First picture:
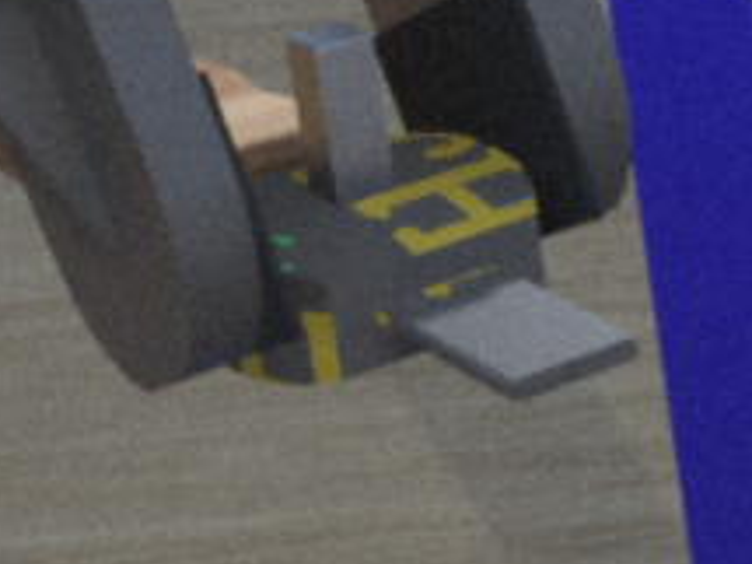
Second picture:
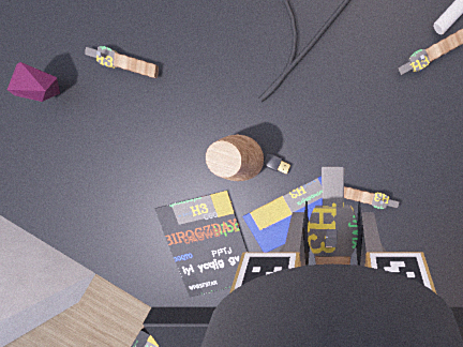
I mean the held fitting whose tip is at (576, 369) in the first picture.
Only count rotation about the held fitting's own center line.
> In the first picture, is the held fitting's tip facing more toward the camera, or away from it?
toward

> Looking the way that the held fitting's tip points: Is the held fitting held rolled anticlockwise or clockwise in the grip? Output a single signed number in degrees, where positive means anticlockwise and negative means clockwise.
3

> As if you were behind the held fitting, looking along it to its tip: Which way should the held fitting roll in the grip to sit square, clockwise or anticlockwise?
clockwise

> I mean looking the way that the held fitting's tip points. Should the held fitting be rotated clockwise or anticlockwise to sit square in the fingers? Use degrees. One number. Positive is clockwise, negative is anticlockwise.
3
